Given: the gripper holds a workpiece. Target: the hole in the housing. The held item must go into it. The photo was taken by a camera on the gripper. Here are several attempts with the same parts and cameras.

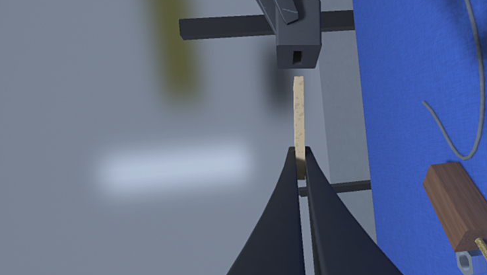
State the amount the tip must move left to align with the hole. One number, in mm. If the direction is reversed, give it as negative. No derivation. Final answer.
0

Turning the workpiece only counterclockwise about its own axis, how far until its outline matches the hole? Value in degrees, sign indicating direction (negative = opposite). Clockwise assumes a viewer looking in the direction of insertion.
0

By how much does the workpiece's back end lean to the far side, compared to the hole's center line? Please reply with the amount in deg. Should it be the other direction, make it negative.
0

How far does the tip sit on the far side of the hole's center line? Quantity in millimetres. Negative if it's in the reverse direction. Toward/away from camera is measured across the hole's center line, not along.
0
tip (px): (298, 81)
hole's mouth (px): (297, 58)
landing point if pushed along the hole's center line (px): (297, 58)
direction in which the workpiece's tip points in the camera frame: [-0.02, -1.00, 0.07]
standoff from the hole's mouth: 9 mm

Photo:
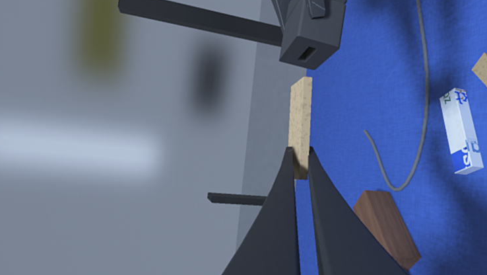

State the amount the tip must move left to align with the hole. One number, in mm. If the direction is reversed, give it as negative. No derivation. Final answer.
-1

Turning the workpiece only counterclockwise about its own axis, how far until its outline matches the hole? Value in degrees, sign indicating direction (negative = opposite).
+2

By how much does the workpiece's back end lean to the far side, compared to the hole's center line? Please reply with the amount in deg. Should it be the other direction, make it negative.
+2

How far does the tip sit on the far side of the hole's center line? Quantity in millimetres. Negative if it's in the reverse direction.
+2
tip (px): (301, 81)
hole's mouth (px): (306, 54)
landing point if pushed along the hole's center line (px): (305, 56)
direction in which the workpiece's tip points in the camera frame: [0.05, -0.99, 0.09]
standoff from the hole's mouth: 10 mm

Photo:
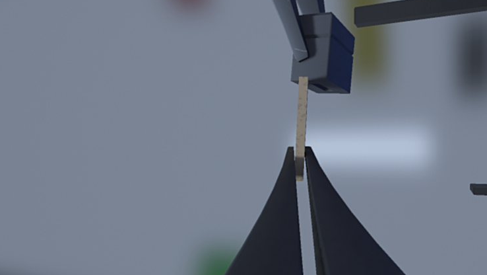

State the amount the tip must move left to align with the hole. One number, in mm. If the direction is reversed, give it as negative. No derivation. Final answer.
-7

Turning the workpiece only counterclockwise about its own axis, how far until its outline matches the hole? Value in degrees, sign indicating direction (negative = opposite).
+24

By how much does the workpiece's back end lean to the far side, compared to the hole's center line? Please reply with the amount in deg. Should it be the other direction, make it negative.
-1
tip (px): (303, 80)
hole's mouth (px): (322, 87)
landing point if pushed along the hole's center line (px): (303, 80)
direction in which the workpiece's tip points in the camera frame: [0.05, -1.00, 0.02]
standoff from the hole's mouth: 0 mm

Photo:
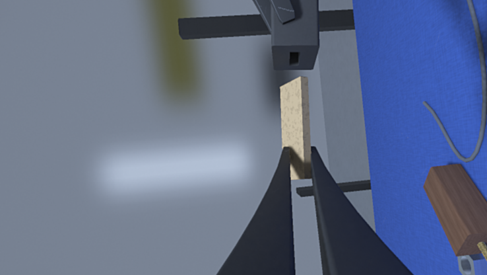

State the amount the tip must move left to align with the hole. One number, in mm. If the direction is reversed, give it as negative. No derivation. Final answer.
-1

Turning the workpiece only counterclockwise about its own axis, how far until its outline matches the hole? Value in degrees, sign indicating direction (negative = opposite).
+29

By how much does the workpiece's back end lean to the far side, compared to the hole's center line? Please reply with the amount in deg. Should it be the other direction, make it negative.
-2

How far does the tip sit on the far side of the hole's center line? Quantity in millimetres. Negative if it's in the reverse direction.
+7
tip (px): (293, 82)
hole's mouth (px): (294, 59)
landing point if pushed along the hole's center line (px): (293, 64)
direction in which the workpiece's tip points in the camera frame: [-0.04, -0.99, 0.10]
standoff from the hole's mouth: 7 mm

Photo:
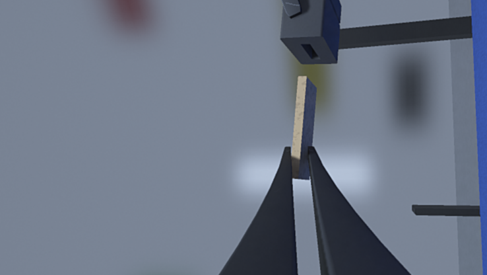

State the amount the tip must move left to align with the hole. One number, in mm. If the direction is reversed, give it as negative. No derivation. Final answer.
0

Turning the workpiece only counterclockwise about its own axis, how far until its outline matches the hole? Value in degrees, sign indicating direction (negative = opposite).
0

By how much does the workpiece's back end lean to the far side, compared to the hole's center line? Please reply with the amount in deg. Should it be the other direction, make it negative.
0

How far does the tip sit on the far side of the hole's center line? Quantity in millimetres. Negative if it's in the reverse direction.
0
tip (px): (308, 82)
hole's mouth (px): (310, 51)
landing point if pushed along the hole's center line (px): (310, 51)
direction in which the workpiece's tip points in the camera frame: [0.08, -0.99, 0.09]
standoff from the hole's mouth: 12 mm
